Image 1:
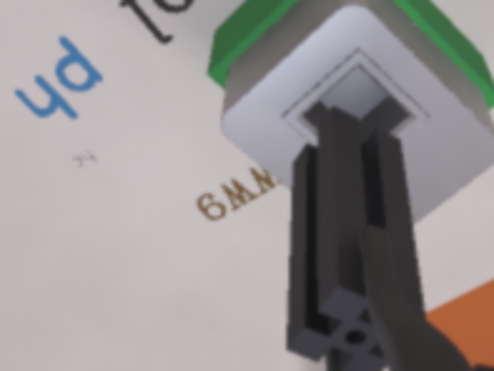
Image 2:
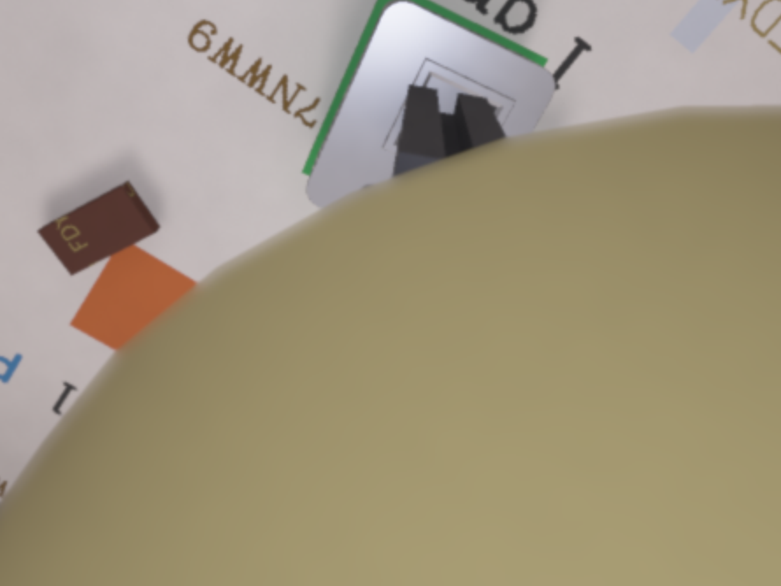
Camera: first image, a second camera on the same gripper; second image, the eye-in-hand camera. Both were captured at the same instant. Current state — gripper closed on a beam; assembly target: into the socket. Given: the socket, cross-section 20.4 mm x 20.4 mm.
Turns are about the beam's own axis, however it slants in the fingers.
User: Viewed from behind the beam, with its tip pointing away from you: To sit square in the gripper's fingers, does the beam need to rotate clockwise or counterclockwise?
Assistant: Counterclockwise
